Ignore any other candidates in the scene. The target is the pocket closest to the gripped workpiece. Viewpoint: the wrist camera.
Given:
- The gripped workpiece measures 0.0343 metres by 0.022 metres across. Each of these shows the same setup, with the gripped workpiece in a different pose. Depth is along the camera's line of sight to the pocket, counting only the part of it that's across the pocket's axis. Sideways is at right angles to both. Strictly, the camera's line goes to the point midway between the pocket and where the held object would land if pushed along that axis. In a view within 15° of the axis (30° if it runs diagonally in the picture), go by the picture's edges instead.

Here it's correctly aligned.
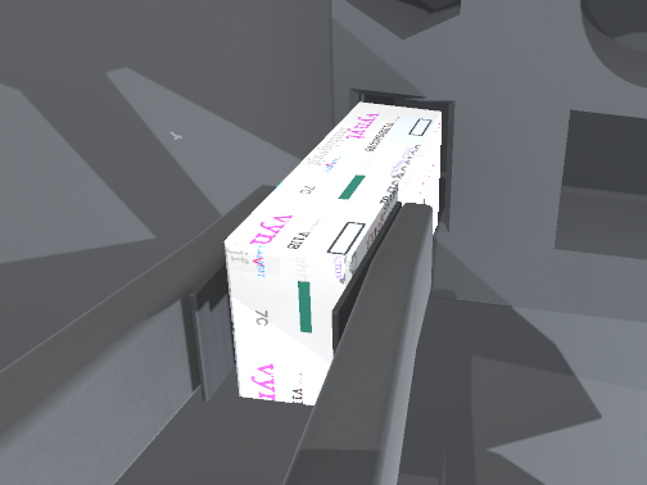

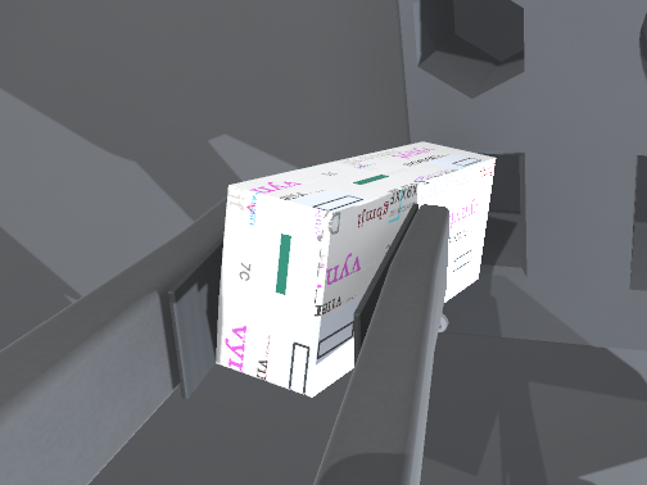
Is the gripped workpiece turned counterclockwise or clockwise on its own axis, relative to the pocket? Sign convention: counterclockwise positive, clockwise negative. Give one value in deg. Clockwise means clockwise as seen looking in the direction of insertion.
-6
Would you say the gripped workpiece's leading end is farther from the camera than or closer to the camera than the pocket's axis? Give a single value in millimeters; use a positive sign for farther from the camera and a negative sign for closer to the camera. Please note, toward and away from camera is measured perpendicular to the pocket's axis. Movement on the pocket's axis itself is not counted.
-2
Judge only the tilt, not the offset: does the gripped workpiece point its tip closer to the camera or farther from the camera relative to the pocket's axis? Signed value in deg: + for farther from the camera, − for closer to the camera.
+9
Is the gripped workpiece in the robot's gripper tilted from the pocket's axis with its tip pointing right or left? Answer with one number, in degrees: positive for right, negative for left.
+16
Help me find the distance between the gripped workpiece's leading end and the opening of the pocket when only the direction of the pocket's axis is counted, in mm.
7 mm

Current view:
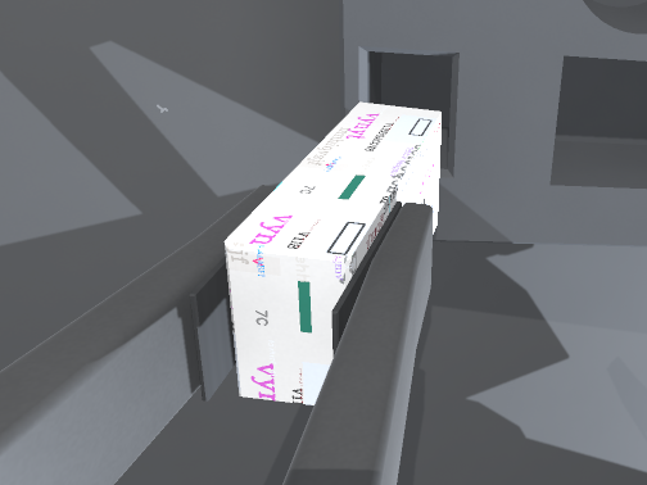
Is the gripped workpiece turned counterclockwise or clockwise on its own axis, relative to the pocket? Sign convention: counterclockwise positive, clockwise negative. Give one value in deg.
0
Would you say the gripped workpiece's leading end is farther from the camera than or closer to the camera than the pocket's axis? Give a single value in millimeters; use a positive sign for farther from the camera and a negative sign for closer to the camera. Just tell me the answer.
+7
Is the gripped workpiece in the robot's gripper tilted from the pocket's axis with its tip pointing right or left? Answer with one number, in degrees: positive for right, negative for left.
+10
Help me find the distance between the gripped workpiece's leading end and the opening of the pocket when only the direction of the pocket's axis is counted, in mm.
20 mm

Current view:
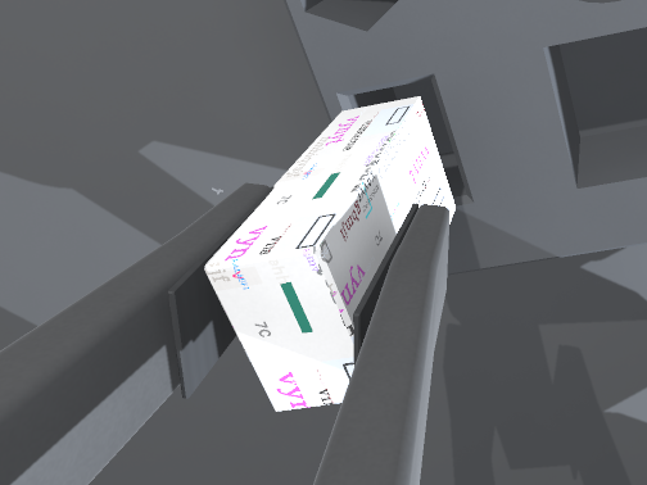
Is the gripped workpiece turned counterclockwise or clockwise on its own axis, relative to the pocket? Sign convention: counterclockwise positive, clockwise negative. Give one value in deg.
0
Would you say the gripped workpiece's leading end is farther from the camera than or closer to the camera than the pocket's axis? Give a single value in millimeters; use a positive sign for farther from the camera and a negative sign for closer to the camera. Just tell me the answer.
0
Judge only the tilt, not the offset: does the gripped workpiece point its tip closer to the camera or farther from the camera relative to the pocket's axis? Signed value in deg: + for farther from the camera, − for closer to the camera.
0
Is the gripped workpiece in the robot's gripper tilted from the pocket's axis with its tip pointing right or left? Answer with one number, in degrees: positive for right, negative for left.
0
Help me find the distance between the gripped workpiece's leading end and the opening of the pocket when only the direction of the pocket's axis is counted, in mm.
6 mm

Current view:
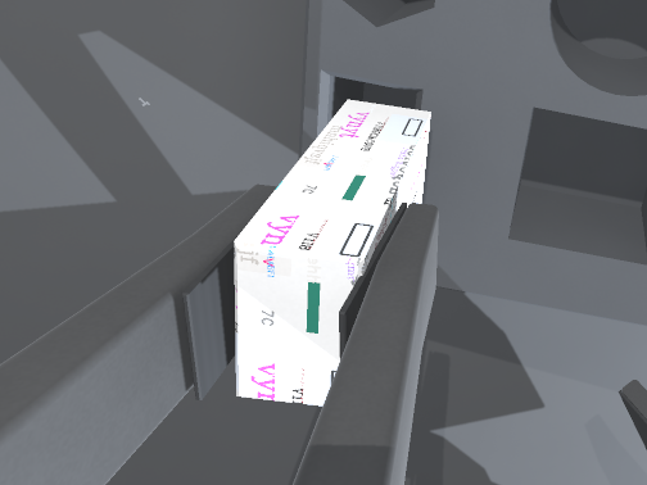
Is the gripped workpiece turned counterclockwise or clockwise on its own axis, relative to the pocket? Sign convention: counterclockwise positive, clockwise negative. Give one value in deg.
+1
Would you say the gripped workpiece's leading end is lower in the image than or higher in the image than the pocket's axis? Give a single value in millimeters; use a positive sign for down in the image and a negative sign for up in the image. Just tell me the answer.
+1
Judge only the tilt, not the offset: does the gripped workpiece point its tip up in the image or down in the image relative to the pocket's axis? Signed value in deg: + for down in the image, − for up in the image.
0
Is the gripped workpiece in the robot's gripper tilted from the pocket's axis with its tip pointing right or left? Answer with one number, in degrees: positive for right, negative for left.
-3
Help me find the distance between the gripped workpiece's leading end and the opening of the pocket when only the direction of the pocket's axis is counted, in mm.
8 mm

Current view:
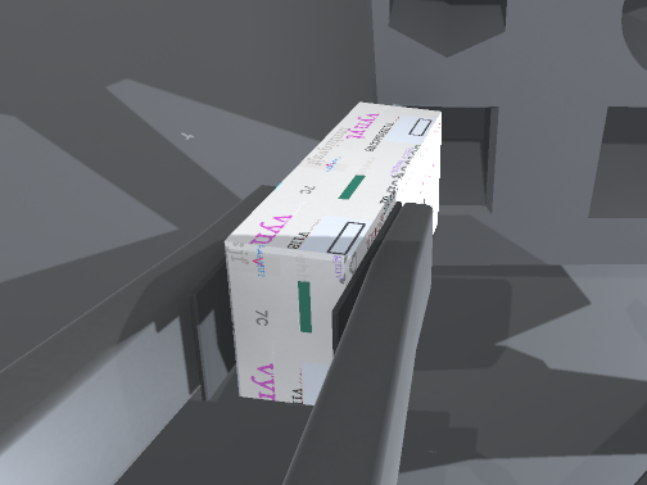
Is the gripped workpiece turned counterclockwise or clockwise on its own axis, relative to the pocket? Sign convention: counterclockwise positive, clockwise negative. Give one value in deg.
0
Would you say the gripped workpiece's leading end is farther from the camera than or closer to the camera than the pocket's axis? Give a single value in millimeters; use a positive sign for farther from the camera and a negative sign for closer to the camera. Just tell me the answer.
-3
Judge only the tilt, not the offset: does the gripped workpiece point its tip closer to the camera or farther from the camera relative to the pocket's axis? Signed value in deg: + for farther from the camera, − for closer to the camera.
+13
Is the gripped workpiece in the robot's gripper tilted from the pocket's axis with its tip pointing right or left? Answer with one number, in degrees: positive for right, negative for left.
+12
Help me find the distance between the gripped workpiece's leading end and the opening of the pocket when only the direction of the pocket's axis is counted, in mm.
6 mm

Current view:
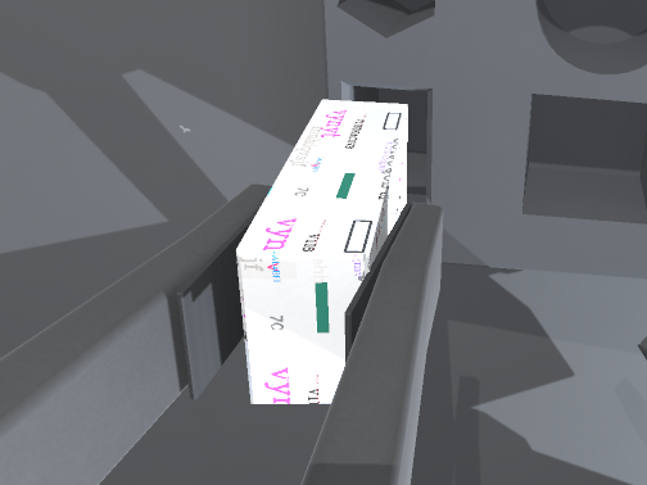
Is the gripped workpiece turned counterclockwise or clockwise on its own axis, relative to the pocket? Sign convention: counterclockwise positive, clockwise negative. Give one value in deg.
-1
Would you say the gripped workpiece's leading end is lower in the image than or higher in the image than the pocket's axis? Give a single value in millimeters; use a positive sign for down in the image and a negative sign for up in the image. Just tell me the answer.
-9
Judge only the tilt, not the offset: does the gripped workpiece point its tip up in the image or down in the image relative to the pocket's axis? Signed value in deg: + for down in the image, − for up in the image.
-1
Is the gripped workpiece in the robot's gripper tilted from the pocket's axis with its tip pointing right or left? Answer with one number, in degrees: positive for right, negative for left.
-7
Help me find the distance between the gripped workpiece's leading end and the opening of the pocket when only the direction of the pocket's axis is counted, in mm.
31 mm

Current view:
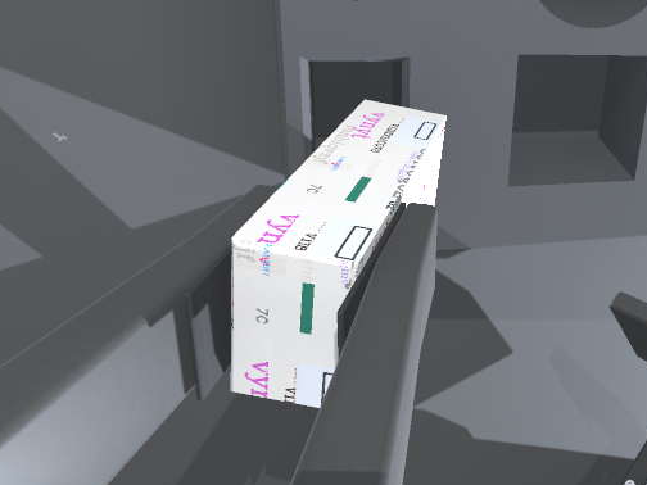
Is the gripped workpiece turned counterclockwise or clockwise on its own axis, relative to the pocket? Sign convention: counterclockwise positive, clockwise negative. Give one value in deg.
-5
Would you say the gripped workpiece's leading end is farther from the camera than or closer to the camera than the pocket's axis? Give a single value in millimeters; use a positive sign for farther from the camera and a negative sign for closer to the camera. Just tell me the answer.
+9
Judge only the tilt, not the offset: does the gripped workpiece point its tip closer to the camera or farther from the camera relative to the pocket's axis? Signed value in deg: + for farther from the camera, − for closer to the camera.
+3
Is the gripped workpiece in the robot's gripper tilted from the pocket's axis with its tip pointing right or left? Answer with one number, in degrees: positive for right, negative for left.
+20
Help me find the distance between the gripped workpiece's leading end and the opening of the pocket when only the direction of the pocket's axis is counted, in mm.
10 mm
